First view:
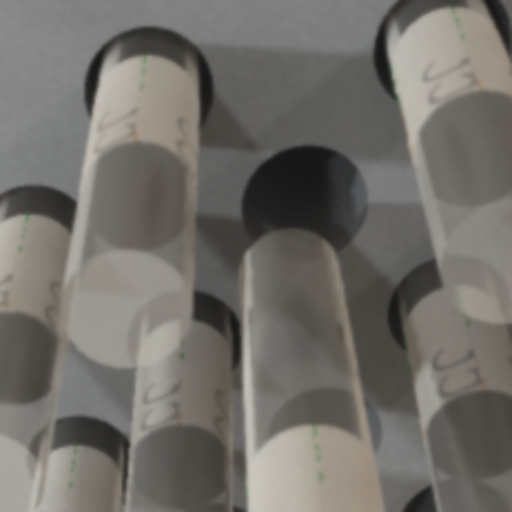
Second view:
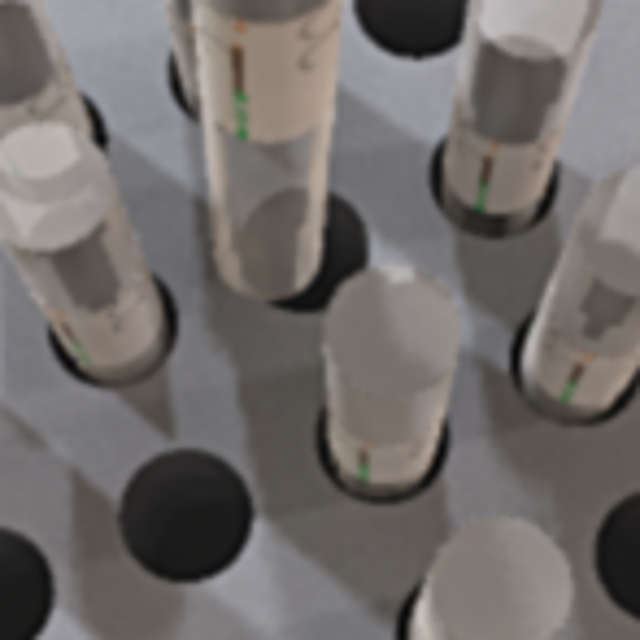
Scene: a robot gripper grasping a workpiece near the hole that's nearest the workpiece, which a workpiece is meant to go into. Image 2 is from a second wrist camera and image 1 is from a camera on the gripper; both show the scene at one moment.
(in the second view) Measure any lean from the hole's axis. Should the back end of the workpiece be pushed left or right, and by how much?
Left, 3°
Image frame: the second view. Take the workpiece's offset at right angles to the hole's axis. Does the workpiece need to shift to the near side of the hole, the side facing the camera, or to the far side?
far
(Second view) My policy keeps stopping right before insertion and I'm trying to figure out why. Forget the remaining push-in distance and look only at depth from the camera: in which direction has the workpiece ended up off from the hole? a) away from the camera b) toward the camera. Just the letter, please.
b
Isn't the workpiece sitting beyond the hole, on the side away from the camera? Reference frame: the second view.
No
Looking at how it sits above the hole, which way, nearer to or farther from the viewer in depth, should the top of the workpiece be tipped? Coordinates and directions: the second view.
Toward the viewer
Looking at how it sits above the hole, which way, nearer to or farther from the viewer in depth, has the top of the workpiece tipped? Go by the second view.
Away from the viewer
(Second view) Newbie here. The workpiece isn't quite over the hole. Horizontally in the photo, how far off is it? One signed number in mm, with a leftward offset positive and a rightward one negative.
+4 mm
